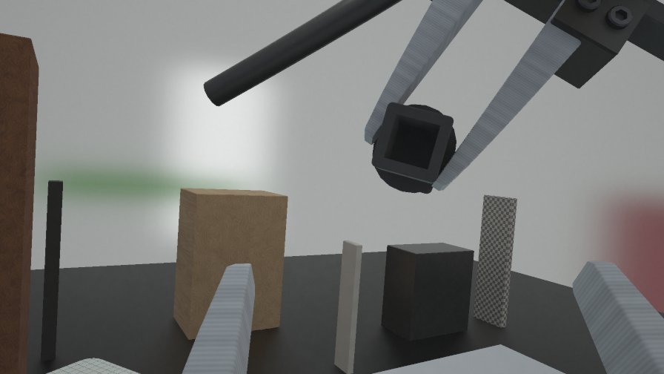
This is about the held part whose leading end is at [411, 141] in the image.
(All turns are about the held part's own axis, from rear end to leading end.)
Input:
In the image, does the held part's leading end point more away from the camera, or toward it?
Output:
toward

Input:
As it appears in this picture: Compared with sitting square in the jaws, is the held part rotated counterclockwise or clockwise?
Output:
counterclockwise
